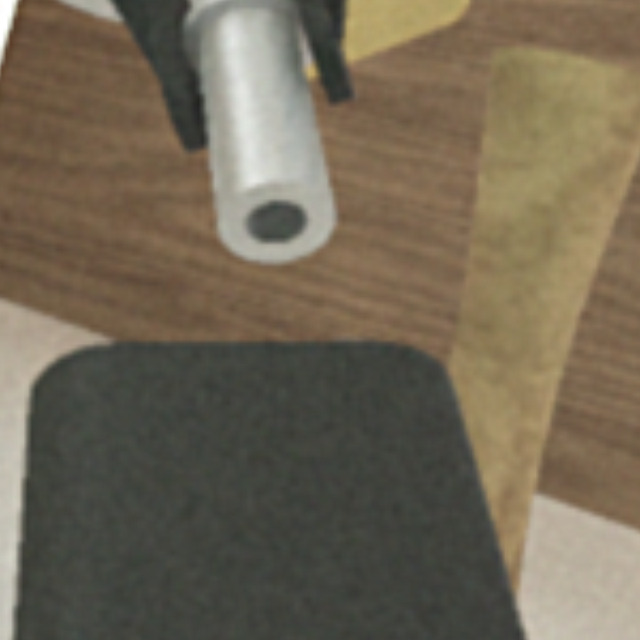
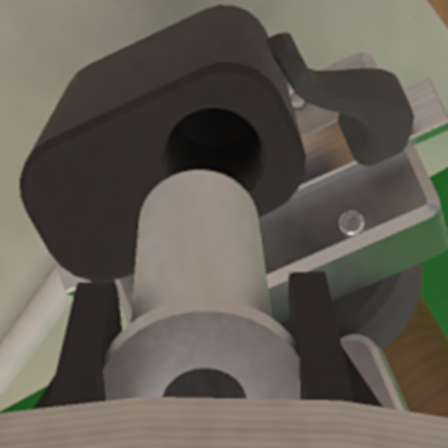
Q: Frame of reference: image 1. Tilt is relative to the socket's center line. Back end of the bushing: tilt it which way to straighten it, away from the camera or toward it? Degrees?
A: Away from the camera, 6°

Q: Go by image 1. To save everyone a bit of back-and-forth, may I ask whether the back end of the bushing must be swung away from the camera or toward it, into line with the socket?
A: Away

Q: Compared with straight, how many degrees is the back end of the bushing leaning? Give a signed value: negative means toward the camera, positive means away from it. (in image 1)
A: -6°

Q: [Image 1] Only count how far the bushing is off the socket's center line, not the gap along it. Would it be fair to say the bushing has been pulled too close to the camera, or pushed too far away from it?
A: pushed

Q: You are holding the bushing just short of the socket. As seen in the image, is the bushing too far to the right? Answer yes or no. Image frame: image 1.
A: No

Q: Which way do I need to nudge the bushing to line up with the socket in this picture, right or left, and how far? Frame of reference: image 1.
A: Right, 1.2 mm

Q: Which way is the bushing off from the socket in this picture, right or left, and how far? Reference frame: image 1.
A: Left, 1.2 mm
